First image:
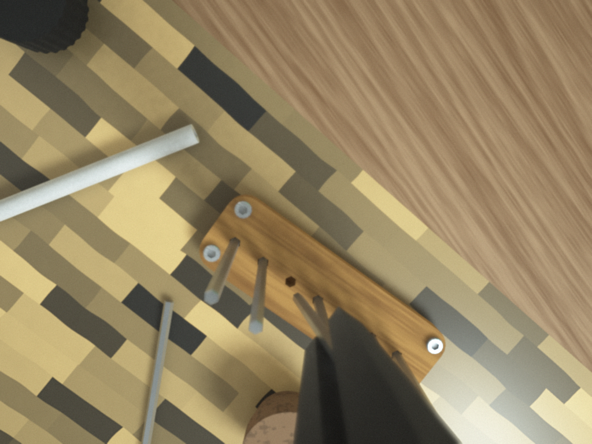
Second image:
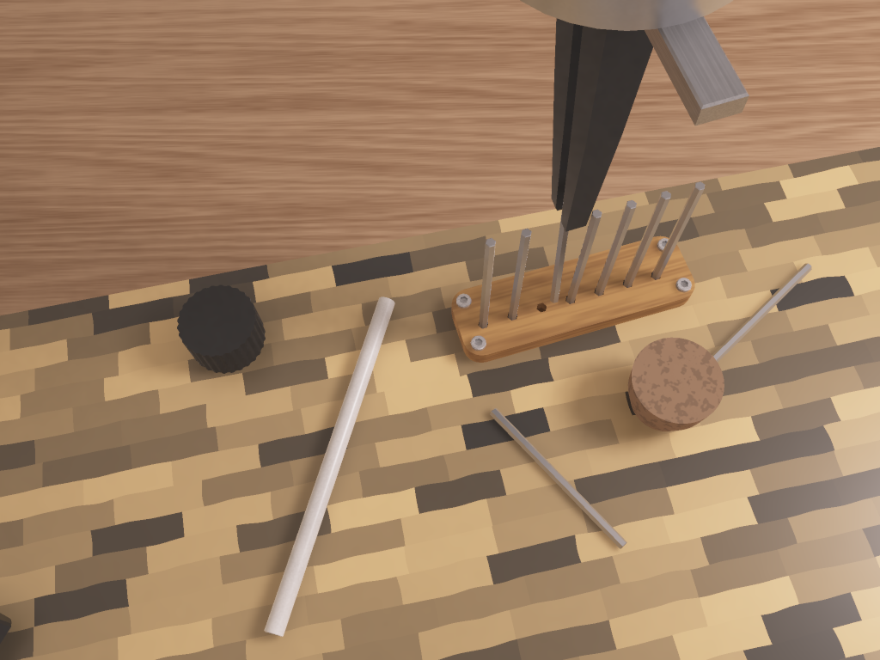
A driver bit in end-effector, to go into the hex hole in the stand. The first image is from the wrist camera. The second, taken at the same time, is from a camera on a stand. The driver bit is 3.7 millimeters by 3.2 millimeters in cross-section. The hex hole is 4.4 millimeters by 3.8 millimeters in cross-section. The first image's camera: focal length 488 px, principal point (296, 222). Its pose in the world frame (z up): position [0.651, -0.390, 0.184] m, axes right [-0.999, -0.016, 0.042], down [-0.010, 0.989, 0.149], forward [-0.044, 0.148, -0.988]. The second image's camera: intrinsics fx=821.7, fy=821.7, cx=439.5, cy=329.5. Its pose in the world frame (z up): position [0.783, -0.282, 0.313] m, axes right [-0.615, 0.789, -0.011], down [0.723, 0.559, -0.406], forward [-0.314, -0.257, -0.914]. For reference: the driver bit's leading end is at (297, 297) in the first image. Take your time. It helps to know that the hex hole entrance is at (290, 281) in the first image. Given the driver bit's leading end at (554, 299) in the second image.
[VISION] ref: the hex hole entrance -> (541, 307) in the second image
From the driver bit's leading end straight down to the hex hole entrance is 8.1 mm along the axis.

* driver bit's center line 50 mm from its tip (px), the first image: (324, 335)
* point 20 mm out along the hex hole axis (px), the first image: (292, 298)
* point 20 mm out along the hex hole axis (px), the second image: (547, 285)
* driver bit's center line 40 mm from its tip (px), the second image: (563, 237)
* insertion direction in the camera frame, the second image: [0.01, 0.41, 0.91]
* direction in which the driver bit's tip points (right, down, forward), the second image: [0.04, 0.53, 0.85]
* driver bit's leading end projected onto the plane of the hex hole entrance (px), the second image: (551, 308)
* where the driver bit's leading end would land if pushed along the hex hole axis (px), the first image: (296, 290)

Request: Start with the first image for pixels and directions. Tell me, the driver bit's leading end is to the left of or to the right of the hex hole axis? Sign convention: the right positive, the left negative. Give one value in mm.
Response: 2

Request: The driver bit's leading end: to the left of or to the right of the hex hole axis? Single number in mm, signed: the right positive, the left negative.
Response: 2

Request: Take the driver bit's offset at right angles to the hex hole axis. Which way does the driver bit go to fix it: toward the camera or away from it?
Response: Toward the camera, 4 mm.

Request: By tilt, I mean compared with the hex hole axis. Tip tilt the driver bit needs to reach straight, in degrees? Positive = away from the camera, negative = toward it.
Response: -5°

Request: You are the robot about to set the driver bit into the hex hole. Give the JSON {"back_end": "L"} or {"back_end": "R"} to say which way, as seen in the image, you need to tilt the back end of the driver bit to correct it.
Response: {"back_end": "L"}
